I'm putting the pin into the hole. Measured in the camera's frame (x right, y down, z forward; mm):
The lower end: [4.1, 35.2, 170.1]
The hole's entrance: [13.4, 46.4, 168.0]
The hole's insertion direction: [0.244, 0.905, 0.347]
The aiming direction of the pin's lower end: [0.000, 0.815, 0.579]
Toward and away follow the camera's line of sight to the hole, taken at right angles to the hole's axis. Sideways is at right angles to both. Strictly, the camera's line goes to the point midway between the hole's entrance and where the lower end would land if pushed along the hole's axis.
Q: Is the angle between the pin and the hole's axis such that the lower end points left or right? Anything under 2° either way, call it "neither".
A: left
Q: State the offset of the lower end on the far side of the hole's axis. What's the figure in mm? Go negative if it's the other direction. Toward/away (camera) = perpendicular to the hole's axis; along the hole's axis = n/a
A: 7
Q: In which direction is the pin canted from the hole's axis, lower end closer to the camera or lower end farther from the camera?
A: farther
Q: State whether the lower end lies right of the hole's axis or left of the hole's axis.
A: left
